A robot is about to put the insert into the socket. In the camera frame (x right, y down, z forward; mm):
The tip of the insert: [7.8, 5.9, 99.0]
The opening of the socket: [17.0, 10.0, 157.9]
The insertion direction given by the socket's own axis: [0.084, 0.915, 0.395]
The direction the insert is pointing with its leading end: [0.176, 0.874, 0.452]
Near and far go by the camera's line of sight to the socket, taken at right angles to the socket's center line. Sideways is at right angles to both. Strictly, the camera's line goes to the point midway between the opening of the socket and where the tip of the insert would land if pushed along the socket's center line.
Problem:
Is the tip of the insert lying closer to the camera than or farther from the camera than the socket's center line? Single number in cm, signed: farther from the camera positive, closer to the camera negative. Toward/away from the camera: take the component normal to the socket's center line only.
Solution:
-5.28
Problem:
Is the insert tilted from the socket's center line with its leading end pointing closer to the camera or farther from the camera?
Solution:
farther
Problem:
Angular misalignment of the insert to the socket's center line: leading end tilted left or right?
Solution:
right
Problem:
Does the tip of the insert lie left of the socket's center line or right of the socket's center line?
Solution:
left
